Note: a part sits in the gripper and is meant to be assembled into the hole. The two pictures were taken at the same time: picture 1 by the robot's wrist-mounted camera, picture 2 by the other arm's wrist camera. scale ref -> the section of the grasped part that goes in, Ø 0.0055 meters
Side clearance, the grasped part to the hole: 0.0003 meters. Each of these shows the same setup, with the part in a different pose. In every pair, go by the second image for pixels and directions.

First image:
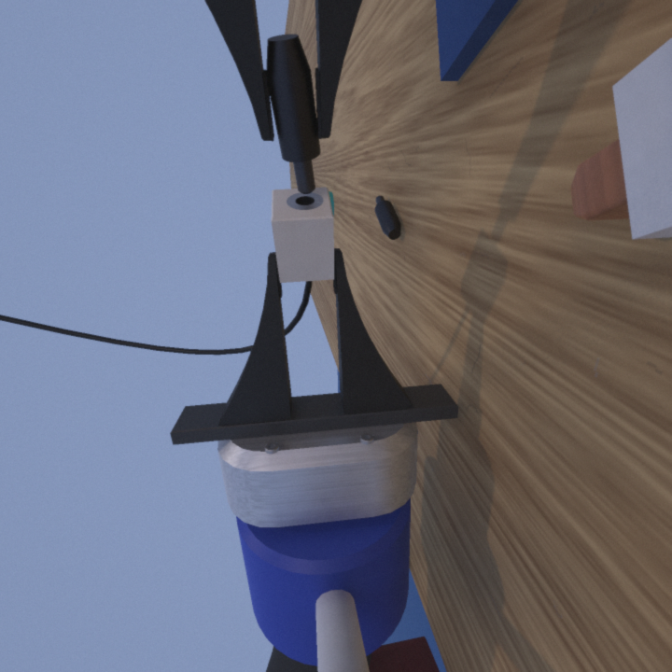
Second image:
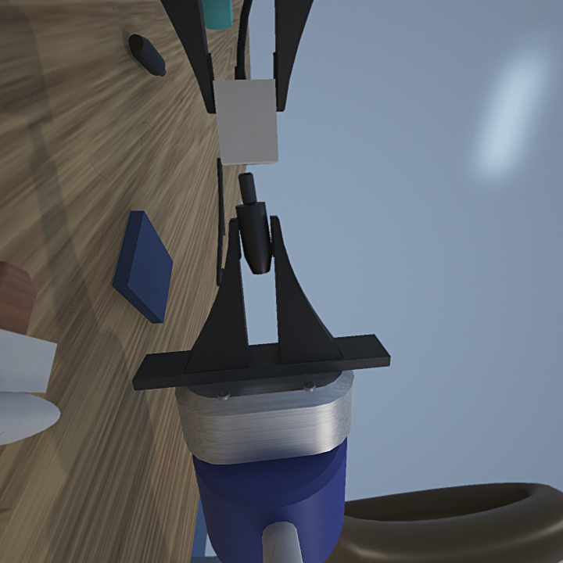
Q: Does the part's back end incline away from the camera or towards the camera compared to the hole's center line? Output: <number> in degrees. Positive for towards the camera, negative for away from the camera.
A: 0
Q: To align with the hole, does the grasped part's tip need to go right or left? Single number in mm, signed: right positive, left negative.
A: 0.8
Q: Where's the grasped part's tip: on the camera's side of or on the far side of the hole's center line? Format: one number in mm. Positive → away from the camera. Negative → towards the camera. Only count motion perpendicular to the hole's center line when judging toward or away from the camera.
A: 0.8
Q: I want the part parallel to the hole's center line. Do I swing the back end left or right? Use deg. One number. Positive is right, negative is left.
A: -5
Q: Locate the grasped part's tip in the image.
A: [245, 172]

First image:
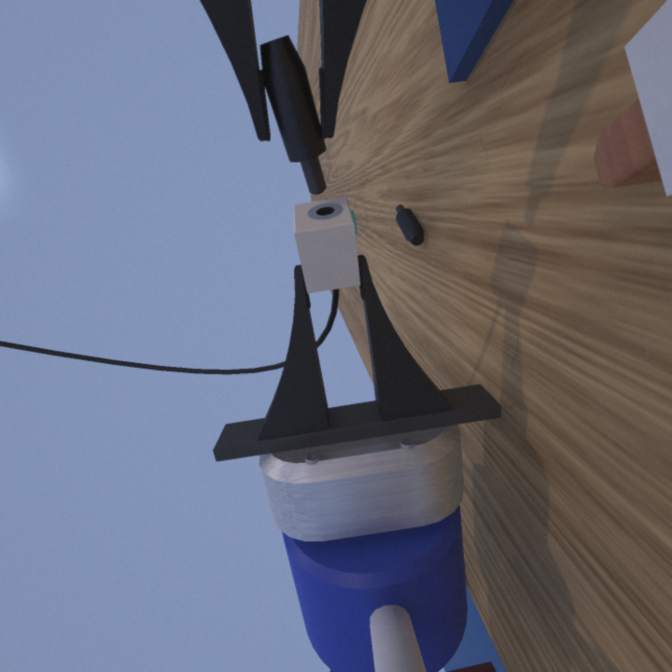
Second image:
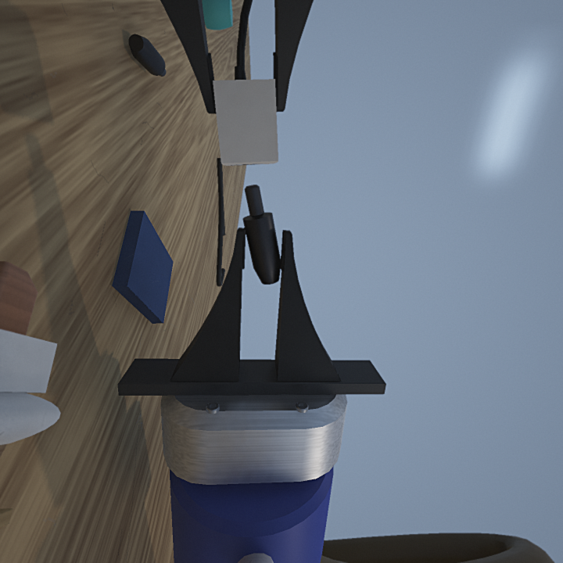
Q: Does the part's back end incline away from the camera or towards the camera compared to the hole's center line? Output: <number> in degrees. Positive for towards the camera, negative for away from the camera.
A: -3
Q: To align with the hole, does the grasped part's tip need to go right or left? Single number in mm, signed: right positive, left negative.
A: -1.1
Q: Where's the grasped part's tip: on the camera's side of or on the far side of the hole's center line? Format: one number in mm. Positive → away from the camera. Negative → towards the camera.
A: -1.4
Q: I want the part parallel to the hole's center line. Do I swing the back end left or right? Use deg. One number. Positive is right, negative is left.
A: -7
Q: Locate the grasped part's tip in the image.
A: [251, 185]

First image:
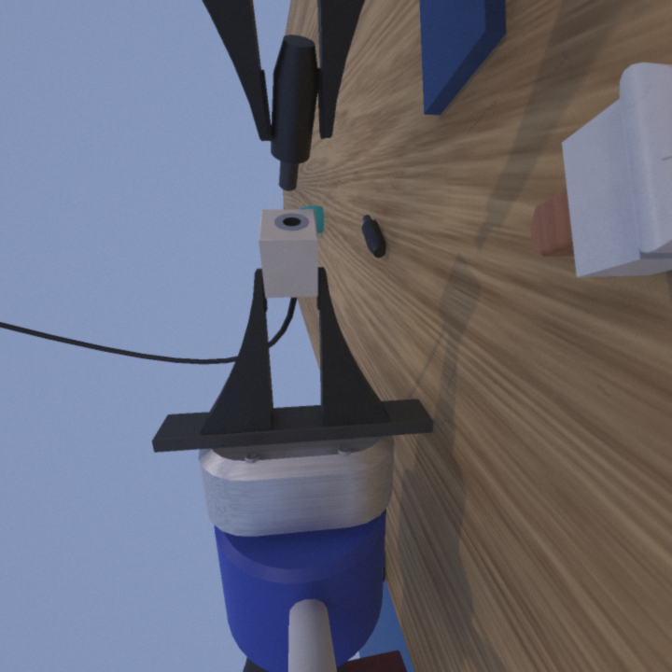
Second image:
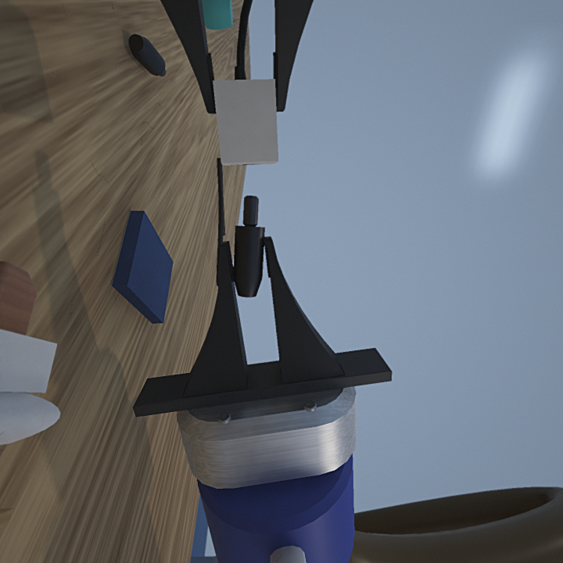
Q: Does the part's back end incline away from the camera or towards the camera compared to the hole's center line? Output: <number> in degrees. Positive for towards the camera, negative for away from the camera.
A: 9
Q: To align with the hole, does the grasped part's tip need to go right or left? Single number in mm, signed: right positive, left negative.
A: -0.8
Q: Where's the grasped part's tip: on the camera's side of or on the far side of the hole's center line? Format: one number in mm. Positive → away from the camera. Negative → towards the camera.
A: 1.2
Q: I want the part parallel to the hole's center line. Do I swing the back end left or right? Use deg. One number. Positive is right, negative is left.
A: 7
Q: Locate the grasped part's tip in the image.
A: [251, 196]
